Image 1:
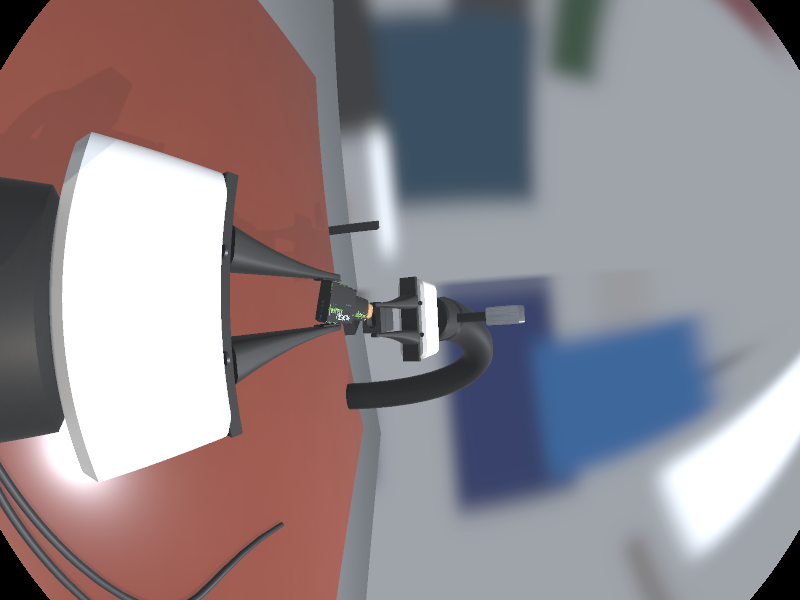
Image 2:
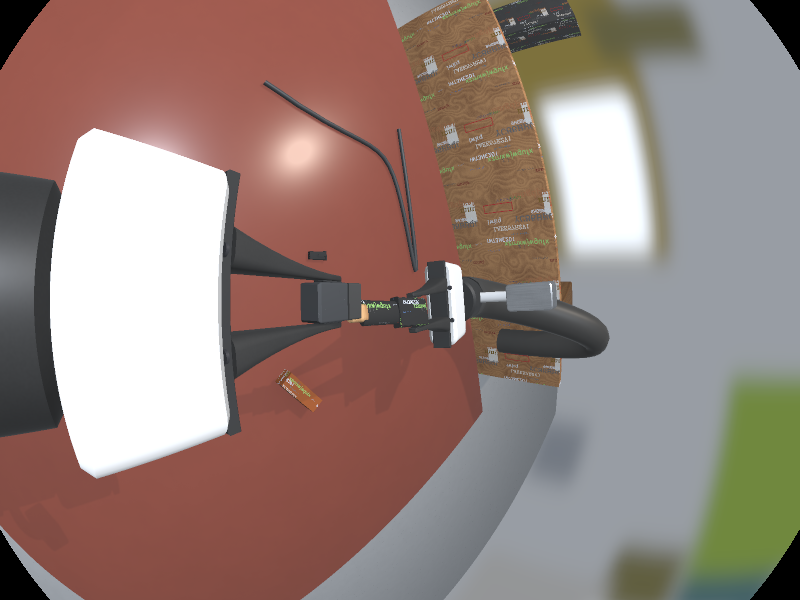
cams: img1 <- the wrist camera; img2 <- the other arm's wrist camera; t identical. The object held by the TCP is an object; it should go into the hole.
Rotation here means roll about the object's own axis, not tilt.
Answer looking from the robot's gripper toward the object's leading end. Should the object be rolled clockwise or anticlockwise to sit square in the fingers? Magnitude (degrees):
Anticlockwise, 8.3°
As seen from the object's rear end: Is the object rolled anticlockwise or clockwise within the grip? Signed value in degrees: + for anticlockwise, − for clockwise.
-8.3
